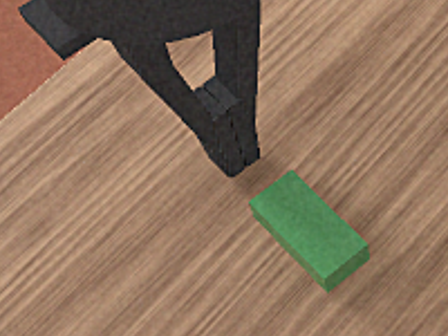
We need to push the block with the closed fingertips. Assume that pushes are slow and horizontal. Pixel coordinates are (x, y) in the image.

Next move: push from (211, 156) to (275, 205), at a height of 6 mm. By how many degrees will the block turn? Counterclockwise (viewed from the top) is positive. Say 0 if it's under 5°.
0
